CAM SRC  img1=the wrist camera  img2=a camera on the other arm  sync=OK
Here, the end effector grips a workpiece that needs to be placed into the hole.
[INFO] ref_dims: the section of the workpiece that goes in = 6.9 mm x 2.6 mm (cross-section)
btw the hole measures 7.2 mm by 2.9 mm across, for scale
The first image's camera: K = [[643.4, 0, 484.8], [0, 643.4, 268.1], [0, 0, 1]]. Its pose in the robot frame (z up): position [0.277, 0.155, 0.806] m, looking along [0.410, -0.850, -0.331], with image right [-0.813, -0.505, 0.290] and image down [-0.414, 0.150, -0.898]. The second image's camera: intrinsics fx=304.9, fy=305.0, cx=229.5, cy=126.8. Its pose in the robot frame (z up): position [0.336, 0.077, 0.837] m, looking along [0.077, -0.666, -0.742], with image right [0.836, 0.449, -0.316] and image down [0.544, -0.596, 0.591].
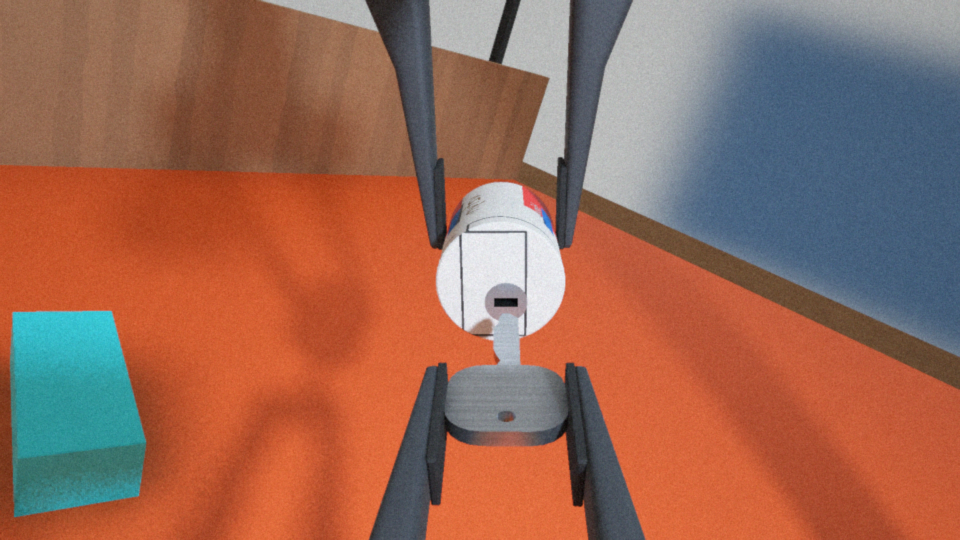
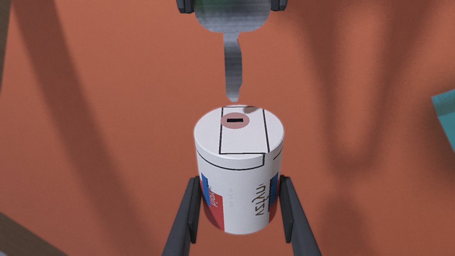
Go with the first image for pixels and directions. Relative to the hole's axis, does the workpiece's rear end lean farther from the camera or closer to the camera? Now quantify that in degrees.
0 deg
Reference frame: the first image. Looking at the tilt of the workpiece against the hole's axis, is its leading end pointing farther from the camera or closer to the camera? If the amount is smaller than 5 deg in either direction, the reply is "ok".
ok
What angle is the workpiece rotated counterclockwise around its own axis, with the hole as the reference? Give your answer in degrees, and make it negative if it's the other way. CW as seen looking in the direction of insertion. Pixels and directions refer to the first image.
0
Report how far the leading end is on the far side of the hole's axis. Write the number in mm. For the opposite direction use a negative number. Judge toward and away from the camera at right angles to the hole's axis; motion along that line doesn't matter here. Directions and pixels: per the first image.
0
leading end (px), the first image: [505, 317]
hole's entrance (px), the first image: [505, 302]
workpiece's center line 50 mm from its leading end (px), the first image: [506, 421]
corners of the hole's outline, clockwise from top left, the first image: [493, 298], [518, 298], [518, 306], [493, 306]
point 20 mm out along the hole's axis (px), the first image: [506, 333]
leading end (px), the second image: [234, 100]
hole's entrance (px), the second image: [235, 120]
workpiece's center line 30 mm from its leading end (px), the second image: [232, 28]
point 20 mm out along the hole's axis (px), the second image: [234, 79]
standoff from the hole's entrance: 10 mm
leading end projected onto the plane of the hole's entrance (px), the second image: [235, 120]
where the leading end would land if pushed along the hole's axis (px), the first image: [505, 302]
